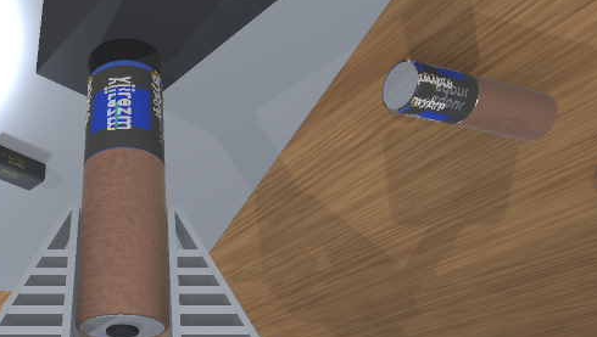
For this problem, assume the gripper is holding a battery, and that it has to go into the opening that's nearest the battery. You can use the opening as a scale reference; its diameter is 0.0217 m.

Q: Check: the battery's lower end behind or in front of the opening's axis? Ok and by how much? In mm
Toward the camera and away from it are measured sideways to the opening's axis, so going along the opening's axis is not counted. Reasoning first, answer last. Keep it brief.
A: Tip at [125, 85], opening at [125, 65]
Gap along the axis ≈ 6.6 mm
Pushed straight in, it lands at [125, 67]
Its miss has a component of 2.0 px away from the viewer
Scale that way ≈ 2.37 px/mm
Offset = 2.0 / 2.37 = 0.8 mm
So: 0.8 mm behind

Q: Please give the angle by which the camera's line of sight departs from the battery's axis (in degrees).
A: 49

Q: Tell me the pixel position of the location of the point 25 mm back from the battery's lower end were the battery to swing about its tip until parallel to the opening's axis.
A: [124, 160]
